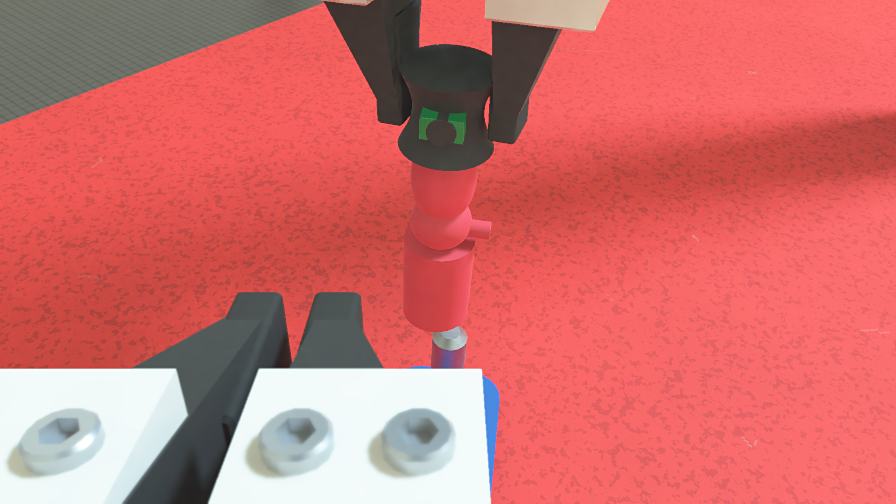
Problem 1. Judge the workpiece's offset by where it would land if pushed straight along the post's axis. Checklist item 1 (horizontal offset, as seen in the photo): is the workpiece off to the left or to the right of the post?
Left
